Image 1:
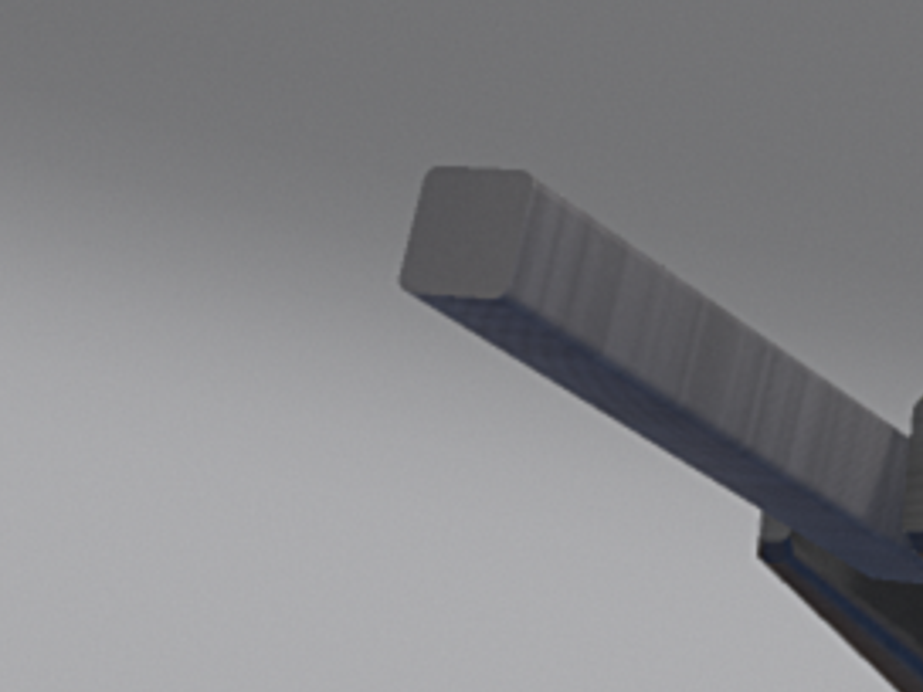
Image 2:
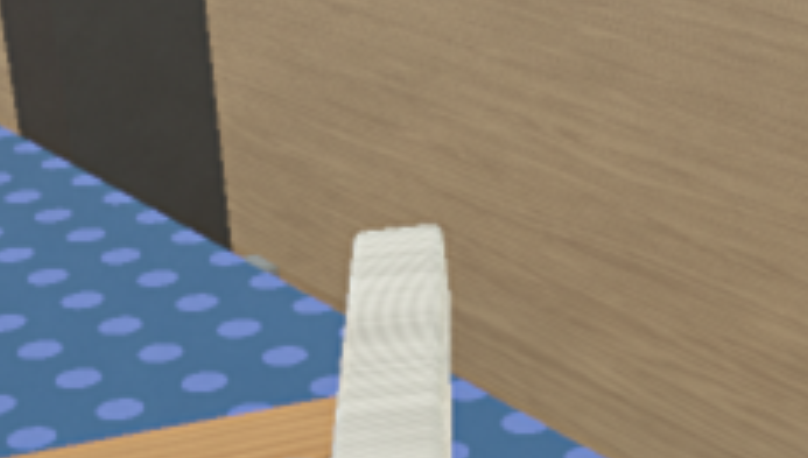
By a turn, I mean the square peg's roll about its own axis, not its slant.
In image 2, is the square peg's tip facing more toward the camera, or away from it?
away
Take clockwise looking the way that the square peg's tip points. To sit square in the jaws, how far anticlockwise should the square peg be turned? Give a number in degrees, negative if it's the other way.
-9
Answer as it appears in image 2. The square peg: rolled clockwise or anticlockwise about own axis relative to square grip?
anticlockwise
